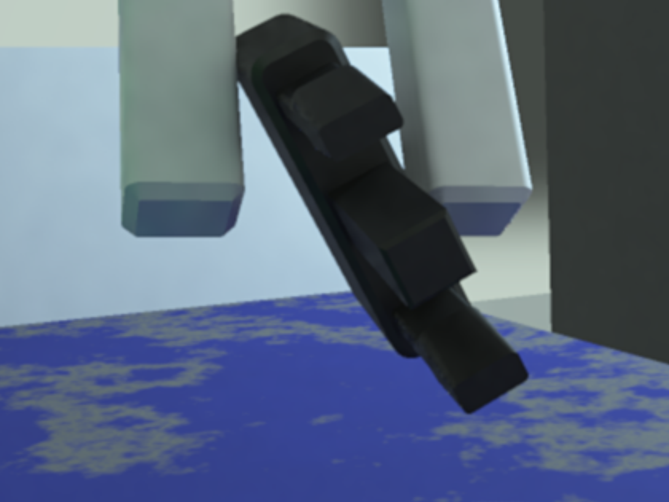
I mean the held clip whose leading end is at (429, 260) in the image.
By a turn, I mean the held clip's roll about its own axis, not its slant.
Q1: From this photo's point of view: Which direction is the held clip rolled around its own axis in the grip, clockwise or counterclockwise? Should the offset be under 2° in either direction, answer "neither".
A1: Counterclockwise
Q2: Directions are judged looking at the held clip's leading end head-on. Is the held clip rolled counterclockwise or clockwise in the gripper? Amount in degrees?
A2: 30° counterclockwise
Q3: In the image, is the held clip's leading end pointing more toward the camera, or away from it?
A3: Toward
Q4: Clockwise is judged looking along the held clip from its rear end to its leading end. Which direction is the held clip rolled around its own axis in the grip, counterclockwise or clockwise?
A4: Clockwise
